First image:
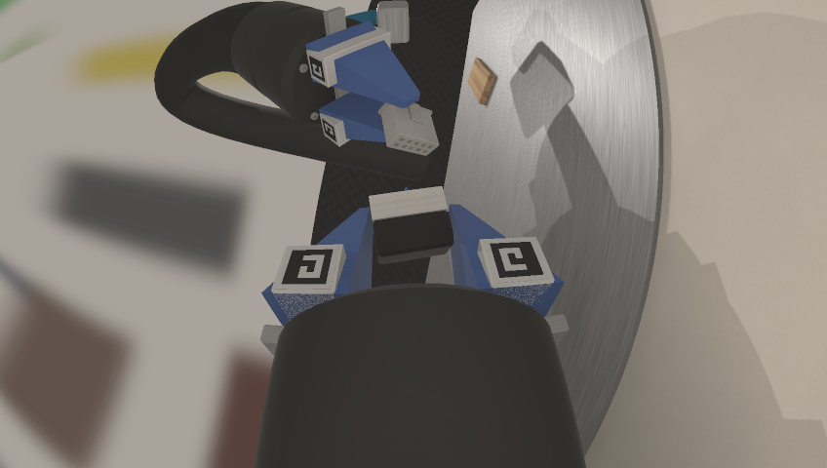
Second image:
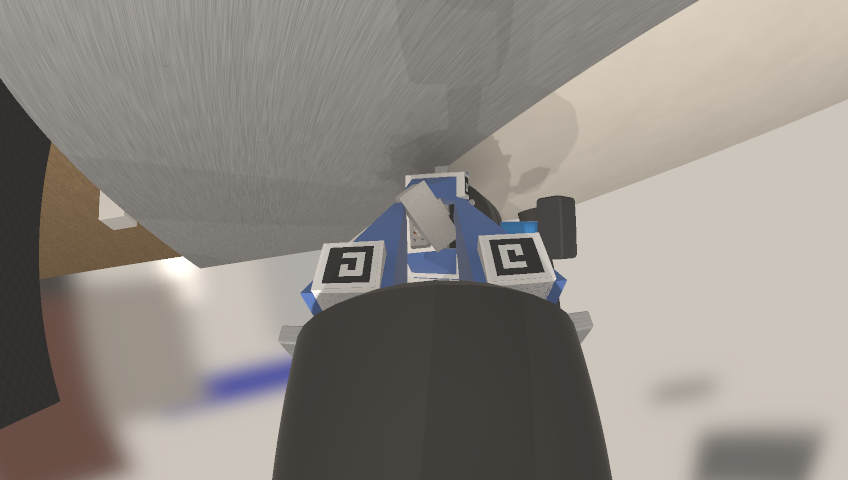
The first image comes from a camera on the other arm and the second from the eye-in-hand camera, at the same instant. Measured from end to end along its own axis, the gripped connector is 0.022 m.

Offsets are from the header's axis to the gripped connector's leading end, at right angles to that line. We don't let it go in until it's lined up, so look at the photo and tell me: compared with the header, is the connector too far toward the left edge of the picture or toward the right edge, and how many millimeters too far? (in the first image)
Toward the right edge, 8.6 mm

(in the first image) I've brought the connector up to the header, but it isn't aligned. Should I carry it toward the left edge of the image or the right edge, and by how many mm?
The left edge, 8.6 mm

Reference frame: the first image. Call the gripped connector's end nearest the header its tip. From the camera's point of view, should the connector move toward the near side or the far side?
Toward the near side.

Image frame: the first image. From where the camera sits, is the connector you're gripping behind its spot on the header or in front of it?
Behind

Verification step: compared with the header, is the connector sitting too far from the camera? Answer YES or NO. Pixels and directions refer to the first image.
YES
